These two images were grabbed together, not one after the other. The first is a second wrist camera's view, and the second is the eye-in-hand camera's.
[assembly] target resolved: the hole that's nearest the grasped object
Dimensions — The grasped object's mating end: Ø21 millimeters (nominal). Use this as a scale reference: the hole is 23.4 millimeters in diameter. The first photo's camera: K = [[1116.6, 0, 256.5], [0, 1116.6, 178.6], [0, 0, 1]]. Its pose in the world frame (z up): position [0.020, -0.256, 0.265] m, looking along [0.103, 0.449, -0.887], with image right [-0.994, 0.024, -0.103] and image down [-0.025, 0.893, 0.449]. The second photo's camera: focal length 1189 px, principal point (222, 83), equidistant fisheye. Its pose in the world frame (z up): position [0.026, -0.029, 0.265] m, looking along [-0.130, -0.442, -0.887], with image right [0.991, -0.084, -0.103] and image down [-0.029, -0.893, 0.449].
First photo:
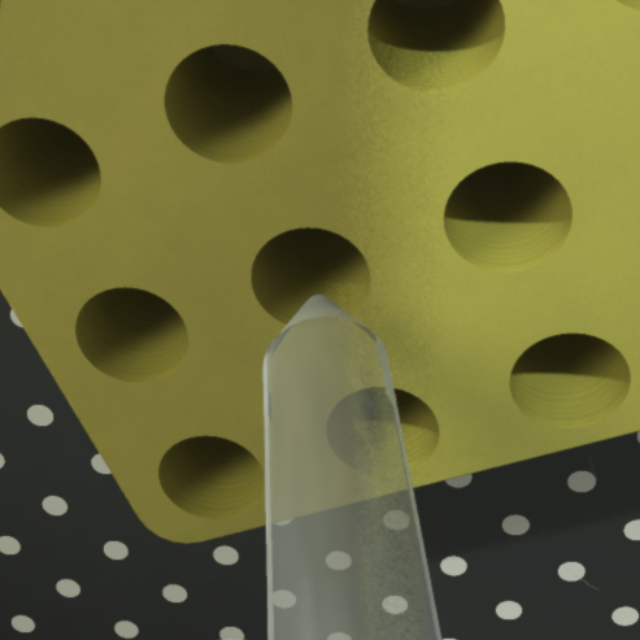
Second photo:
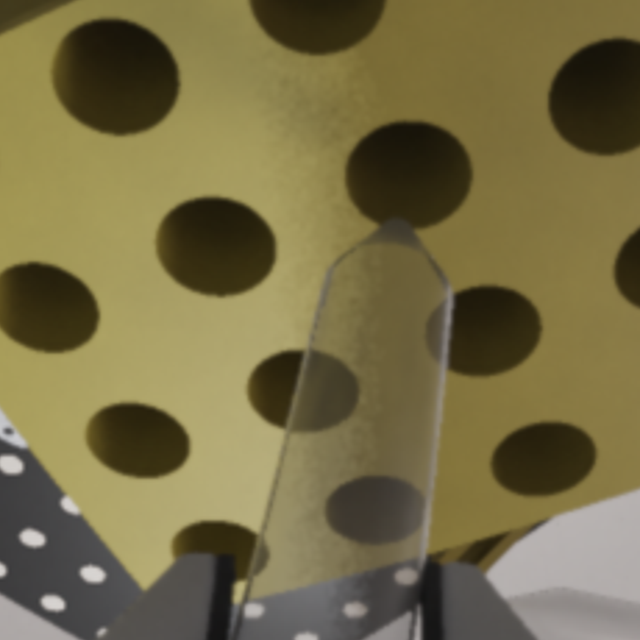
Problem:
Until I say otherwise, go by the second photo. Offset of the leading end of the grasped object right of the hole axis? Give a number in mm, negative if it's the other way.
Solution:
-2.5
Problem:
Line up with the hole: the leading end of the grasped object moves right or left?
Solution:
right
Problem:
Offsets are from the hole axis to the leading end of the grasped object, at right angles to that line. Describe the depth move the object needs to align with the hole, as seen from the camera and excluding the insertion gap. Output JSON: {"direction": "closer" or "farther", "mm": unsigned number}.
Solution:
{"direction": "closer", "mm": 2.6}
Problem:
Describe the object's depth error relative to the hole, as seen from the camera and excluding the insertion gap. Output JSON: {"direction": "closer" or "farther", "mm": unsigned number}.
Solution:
{"direction": "farther", "mm": 2.6}
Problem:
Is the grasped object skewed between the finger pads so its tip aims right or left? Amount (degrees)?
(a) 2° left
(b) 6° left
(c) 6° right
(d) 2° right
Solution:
c
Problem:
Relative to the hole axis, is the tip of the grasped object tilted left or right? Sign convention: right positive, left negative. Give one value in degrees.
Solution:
6
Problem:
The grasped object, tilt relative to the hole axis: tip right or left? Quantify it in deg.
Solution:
right, 6°
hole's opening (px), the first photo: (310, 280)
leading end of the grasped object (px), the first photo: (319, 306)
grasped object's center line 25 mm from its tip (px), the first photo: (328, 391)
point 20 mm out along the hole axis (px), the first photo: (303, 339)
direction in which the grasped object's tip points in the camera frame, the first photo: [-0.01, -0.45, 0.89]
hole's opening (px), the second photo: (408, 177)
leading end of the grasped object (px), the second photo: (397, 230)
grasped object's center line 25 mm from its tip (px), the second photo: (382, 320)
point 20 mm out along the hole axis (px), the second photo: (412, 239)
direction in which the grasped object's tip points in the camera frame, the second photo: [0.21, -0.45, 0.87]
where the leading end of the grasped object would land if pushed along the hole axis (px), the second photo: (395, 189)
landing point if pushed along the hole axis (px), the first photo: (323, 268)
